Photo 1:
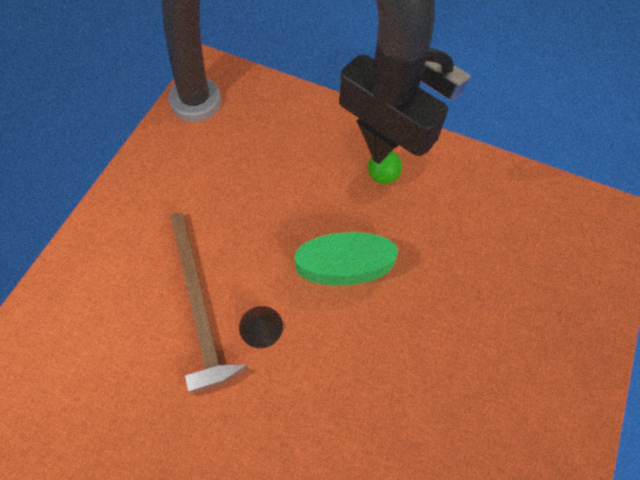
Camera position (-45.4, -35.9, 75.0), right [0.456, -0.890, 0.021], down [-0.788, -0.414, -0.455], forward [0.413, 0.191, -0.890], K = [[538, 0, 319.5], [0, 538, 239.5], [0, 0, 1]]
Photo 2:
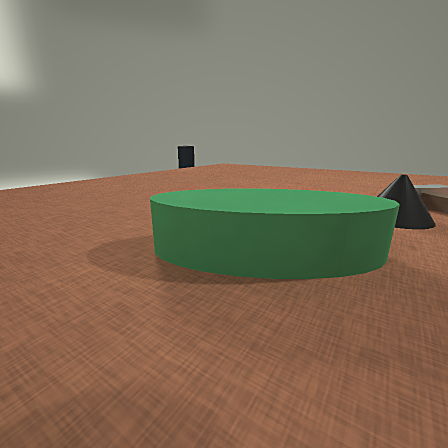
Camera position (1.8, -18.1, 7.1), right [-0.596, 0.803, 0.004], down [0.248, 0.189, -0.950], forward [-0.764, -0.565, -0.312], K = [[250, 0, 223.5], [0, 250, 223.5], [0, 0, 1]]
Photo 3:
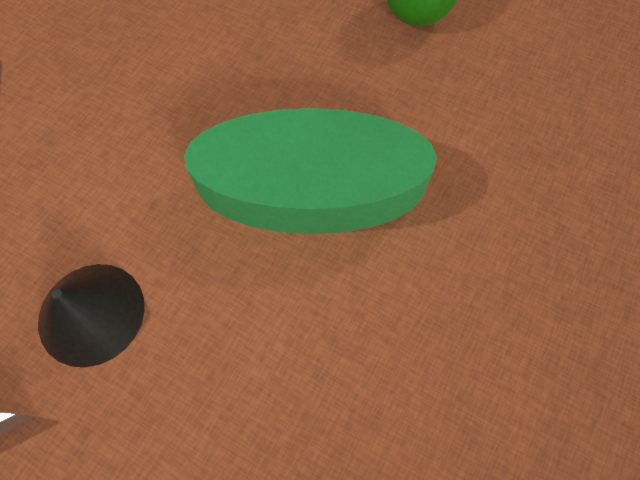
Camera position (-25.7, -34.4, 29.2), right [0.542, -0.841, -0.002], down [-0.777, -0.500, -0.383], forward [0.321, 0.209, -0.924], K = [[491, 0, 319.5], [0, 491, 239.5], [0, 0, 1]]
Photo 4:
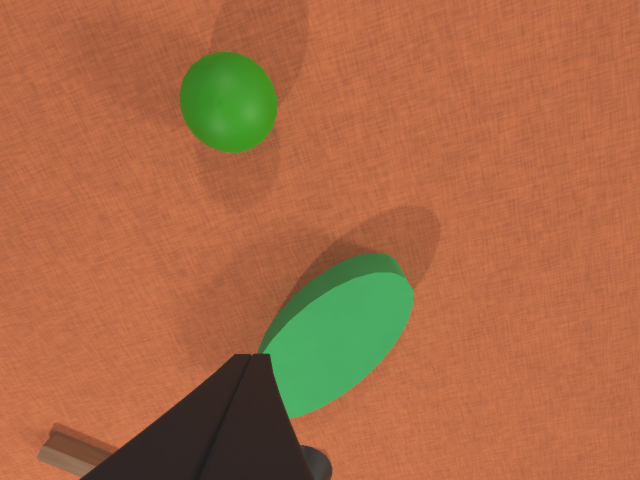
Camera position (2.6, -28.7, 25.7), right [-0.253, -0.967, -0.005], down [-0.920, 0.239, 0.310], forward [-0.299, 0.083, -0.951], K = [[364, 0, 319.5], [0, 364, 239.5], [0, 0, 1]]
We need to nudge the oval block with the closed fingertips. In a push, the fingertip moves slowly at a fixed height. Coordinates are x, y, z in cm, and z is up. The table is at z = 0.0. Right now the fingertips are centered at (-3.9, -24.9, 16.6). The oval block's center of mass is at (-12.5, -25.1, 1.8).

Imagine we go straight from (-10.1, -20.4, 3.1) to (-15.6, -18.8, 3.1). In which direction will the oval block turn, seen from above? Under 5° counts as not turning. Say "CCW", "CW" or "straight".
CCW

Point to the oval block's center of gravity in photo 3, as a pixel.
(310, 171)
